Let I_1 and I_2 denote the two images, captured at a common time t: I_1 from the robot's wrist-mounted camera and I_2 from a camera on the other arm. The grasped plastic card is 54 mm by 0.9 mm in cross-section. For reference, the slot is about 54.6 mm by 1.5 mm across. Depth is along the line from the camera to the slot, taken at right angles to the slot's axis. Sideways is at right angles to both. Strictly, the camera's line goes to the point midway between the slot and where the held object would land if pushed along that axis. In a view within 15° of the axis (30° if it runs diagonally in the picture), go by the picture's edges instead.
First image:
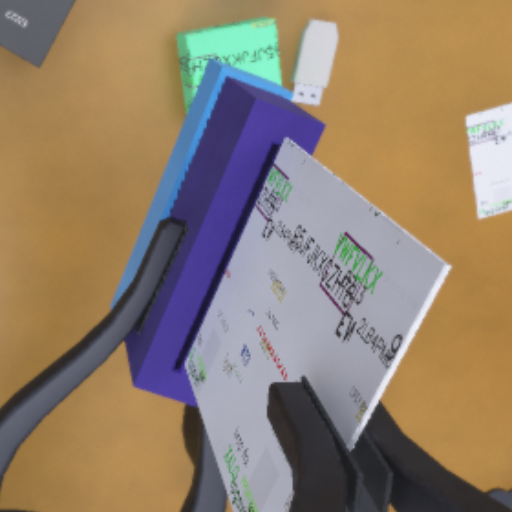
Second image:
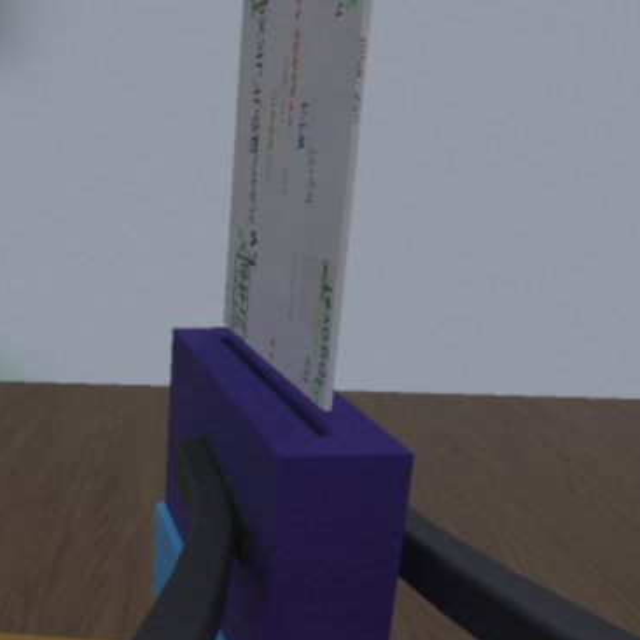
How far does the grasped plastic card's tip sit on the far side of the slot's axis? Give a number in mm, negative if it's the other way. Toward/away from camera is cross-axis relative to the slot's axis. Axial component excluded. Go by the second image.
3

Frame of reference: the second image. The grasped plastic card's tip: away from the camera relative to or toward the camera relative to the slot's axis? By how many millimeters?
3 mm away

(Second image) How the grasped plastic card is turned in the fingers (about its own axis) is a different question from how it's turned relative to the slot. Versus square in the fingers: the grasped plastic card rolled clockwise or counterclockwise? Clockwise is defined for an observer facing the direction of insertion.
Clockwise
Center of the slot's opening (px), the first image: (224, 263)
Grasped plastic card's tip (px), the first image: (234, 256)
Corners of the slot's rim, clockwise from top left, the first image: (271, 147), (278, 149), (181, 368), (174, 366)
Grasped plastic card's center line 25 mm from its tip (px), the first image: (257, 295)
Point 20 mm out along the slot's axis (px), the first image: (241, 294)
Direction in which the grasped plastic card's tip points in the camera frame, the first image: [-0.02, -0.40, 0.92]
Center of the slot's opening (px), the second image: (265, 376)
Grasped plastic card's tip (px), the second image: (267, 360)
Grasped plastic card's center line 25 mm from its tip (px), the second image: (280, 194)
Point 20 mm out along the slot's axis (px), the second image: (275, 243)
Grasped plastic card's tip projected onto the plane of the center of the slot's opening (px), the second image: (266, 371)
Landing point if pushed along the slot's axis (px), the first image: (232, 254)
